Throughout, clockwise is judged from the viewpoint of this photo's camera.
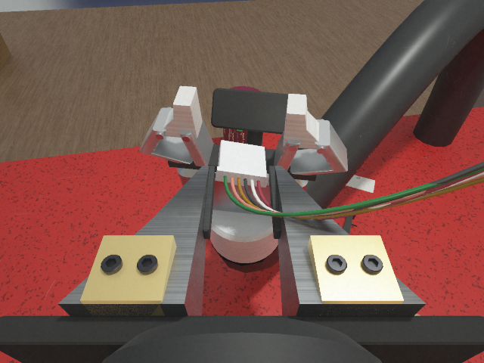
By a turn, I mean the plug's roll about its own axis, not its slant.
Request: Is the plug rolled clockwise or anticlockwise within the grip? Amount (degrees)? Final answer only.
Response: 11.5 degrees clockwise
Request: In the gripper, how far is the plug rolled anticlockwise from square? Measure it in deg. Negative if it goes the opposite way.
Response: -11.5
